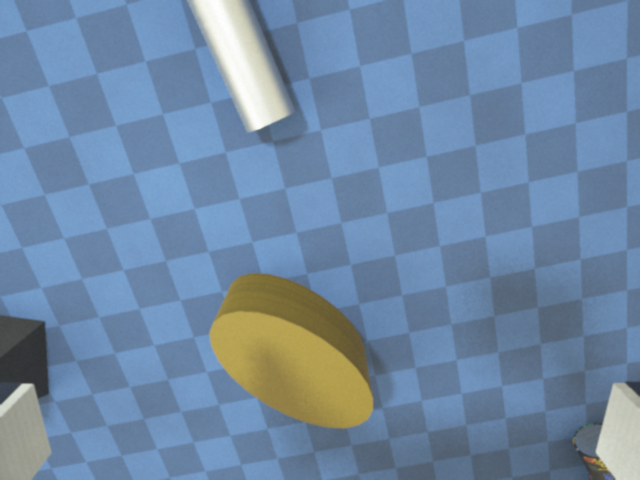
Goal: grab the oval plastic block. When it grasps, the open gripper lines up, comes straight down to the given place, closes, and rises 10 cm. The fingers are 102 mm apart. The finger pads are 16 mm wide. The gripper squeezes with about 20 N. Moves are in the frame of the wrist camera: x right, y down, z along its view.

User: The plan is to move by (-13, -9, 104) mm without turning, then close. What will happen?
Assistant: It slips out as the fingers close.

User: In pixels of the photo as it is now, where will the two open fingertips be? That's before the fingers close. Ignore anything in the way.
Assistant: (168, 295) and (411, 295)

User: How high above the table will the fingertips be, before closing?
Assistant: 21 mm

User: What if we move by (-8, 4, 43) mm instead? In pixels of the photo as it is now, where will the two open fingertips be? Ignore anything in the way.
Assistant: (112, 371) and (475, 371)
